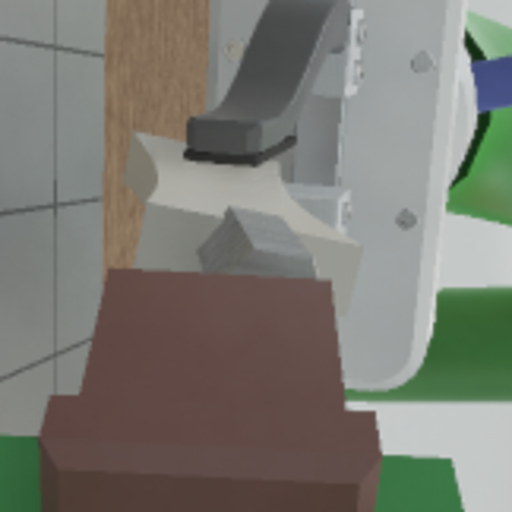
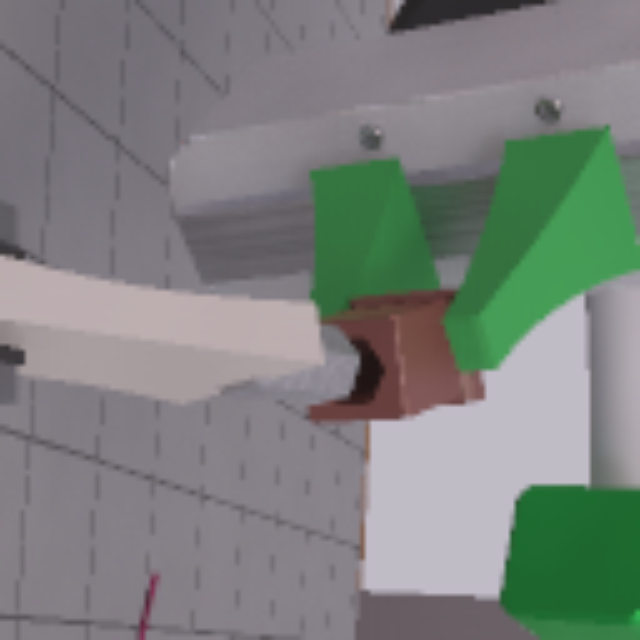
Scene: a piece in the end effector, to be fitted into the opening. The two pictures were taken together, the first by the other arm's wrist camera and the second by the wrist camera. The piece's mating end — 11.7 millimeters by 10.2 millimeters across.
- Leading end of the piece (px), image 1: [271, 304]
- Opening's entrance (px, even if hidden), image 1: [215, 358]
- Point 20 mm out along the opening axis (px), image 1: [221, 255]
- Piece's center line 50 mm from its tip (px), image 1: [223, 213]
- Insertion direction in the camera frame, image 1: [0.00, 0.52, -0.85]
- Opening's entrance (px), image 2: [350, 371]
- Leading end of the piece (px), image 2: [329, 366]
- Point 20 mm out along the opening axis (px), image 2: [288, 392]
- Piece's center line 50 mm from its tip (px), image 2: [95, 334]
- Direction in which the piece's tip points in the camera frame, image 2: [0.63, 0.02, 0.78]
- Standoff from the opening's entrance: 16.0 mm
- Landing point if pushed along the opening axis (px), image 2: [377, 350]
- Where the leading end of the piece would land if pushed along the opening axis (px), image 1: [274, 392]
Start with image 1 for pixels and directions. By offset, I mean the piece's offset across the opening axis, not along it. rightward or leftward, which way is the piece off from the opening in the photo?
rightward
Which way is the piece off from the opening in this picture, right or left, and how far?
Right, 4.9 mm
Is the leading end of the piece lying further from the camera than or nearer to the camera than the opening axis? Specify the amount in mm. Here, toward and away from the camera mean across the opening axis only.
Further, 3.2 mm
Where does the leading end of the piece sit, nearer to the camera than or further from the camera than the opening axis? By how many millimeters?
Further, 3.2 mm
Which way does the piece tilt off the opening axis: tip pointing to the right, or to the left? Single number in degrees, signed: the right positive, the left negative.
6
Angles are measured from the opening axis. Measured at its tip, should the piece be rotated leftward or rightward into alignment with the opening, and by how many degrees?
Leftward, 6°
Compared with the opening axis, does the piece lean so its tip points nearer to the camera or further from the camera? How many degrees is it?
Nearer, 13°
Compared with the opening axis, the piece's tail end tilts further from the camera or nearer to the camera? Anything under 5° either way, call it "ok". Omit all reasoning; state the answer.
Further
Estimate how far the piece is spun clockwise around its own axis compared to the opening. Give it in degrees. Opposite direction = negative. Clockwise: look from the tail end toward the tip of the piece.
-10
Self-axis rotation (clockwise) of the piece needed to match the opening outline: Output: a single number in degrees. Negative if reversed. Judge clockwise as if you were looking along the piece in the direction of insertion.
10
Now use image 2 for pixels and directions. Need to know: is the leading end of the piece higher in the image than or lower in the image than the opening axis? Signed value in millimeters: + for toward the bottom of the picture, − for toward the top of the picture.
-1.7
